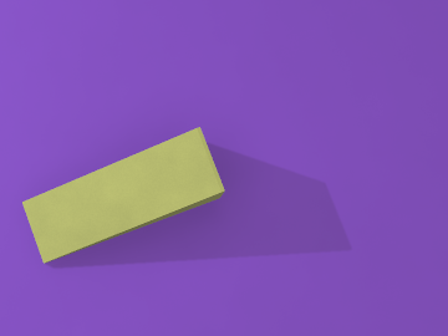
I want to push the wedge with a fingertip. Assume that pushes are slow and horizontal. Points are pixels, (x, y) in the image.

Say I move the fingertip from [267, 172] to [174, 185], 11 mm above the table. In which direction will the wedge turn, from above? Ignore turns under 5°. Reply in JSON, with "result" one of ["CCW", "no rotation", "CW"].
{"result": "no rotation"}
